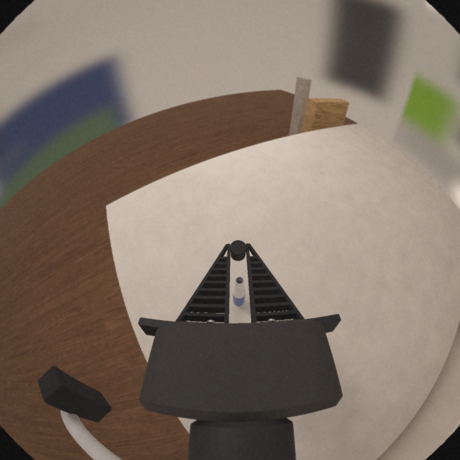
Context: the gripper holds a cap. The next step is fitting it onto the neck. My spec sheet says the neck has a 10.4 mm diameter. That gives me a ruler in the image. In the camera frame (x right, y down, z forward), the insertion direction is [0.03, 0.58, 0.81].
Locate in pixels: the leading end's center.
[238, 254]

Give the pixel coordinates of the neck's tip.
[239, 280]

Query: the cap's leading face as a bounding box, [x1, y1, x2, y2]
[230, 248, 245, 261]

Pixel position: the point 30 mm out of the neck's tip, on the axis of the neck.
[240, 270]

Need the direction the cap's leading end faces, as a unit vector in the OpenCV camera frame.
[0.03, 0.58, 0.81]

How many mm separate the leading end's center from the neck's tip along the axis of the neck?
Unclear from this far: probably 31 to 55 mm. A closer look would help.

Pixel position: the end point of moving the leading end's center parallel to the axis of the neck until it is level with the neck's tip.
[237, 269]

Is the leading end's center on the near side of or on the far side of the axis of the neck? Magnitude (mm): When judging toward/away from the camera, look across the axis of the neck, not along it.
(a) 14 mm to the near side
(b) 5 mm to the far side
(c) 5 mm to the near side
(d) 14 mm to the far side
d

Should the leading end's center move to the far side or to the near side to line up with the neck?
near side
